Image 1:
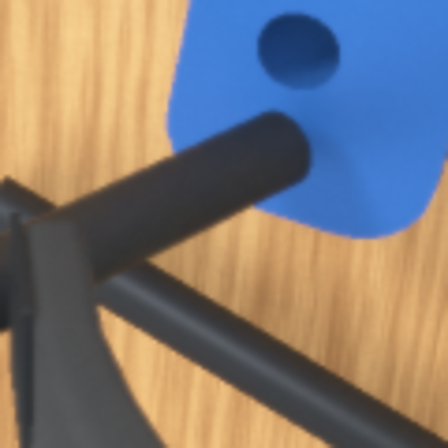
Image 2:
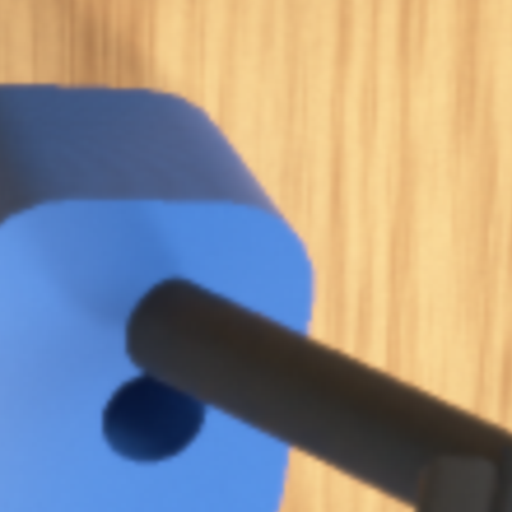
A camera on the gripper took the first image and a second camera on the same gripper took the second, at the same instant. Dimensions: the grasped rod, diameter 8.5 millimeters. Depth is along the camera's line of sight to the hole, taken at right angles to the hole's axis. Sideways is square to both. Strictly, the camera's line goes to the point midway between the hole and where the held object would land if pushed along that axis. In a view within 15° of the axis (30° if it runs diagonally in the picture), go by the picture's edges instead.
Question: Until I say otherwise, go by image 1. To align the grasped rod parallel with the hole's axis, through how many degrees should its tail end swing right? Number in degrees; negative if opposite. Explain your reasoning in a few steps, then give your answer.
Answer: Tip at [280, 147]
20 mm back along its center line: [151, 210]
If it were straight, that would be at [230, 236]
The difference has a component of 82.4 px left
At about 10.22 px/mm, that's 82.4 / 10.22 = 8.1 mm
Its tail end leans asin(8.1 / 20) = 24° that way, so its tip points right
=> +24
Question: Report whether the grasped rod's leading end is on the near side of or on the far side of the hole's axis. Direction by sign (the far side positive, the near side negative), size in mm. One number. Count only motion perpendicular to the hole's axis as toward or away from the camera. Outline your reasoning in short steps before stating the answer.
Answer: Image 1: tip at [280, 147], hole at [298, 51]
Image 2: tip at [165, 325], hole at [154, 417]
Let g be the gap along the axis, d the offset away from image 1's camera, and s the offset to the right in image 1
s ≈ 3.5 mm
In image 1 it looks 9.8 mm out along the axis: 0.46 g + 0.89 d - 0.02 s = 9.8
In image 2 it looks -6.4 mm out along the axis: 0.52 g - 0.61 d - 0.6 s = -6.4
Solving: g = 3.0 mm, d = 9.6 mm
=> +9.6
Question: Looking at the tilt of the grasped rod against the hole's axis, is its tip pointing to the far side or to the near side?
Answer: Near side
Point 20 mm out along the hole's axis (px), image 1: [249, 132]
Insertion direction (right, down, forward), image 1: [0.39, -0.38, 0.84]
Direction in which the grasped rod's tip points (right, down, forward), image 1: [0.75, -0.28, 0.60]
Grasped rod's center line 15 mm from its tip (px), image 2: [289, 386]
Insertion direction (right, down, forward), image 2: [-0.46, -0.39, 0.80]
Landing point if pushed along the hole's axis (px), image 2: [157, 310]
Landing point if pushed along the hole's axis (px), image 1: [287, 136]
